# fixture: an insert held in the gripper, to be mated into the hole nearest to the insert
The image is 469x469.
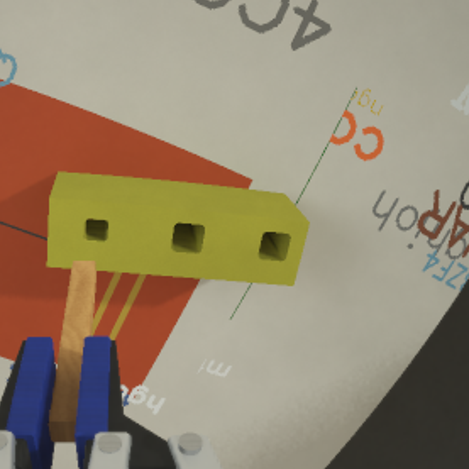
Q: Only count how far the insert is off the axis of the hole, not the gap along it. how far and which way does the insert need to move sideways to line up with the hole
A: 2.9 mm right
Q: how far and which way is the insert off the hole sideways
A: 2.9 mm left
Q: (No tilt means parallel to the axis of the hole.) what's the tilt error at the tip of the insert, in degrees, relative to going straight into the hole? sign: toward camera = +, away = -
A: +6°
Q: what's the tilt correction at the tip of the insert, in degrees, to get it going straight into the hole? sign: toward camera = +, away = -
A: -6°
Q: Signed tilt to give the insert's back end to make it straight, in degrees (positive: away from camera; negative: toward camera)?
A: -6°
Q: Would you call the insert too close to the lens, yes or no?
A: No
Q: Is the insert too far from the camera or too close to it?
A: Too far from the camera, by 2.1 mm.
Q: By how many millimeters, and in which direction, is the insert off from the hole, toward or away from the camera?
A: 2.1 mm away from the camera
